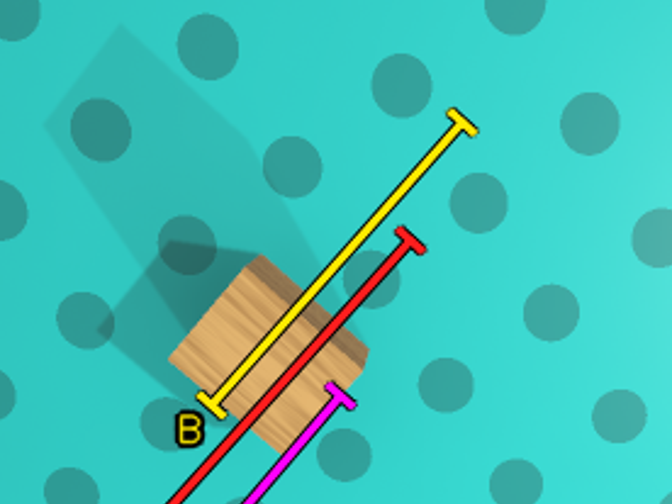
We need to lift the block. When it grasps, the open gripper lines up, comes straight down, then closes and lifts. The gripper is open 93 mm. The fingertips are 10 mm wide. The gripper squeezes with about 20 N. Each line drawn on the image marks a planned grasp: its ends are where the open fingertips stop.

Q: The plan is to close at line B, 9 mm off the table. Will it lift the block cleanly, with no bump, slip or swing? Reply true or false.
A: true
